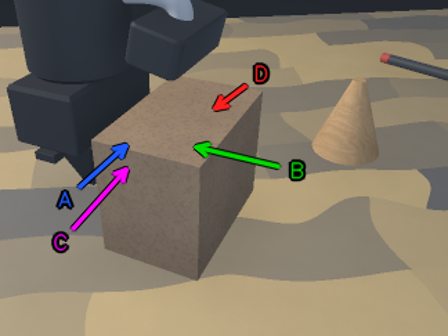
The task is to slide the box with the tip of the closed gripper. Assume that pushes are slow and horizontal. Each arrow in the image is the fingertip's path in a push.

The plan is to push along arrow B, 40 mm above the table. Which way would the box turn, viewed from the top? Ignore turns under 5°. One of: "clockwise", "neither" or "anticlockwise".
anticlockwise
